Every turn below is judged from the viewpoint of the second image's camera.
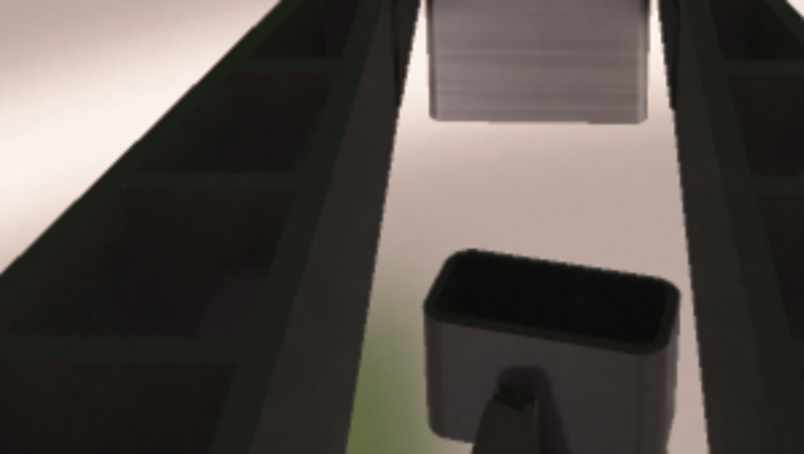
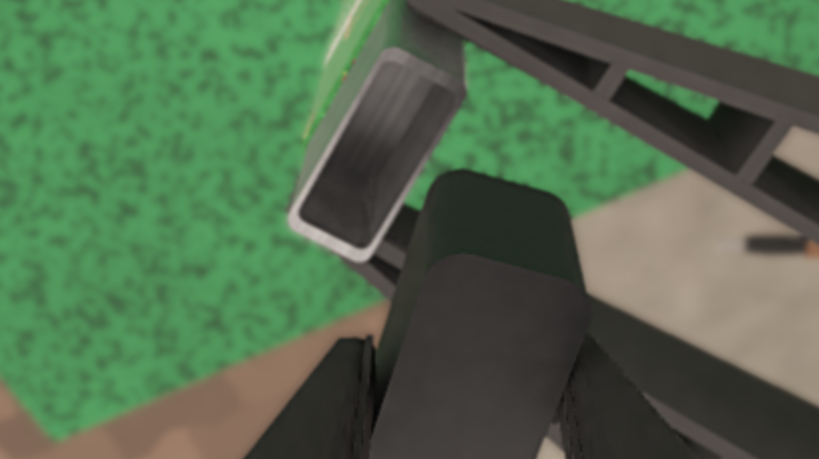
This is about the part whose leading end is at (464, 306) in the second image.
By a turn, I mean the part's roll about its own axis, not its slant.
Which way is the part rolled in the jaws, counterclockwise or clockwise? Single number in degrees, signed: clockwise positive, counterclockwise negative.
18.2
